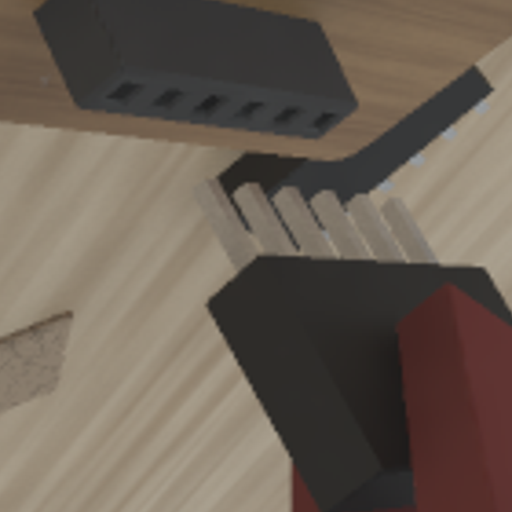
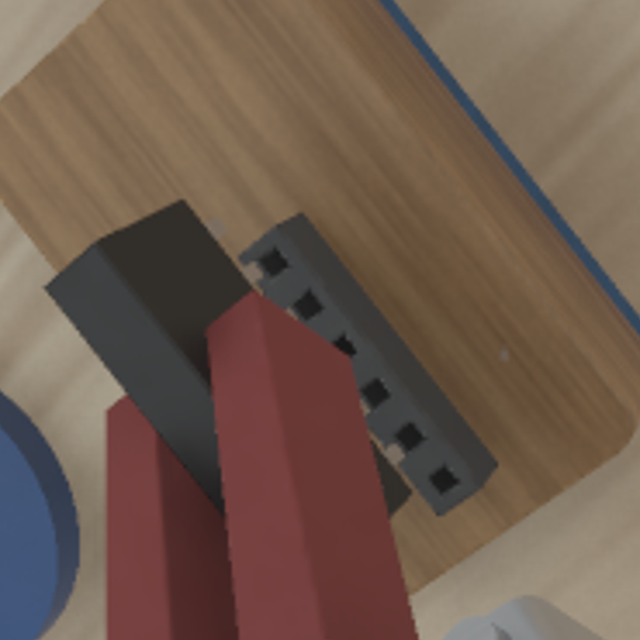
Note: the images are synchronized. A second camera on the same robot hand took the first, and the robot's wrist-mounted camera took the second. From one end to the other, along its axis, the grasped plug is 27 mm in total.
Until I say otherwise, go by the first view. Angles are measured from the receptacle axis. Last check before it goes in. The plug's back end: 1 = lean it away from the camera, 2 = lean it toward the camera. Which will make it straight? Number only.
1

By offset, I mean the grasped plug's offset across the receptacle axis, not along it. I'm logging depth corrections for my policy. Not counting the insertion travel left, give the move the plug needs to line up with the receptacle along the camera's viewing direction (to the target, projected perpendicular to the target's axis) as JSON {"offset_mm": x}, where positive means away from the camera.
{"offset_mm": -5}

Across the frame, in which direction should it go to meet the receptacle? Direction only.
left

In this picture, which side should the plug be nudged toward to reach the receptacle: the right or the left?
It should be nudged toward the left.

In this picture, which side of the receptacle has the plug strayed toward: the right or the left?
It has strayed toward the right.

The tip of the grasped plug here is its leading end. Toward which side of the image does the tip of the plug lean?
Left

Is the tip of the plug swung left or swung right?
It's swung left.
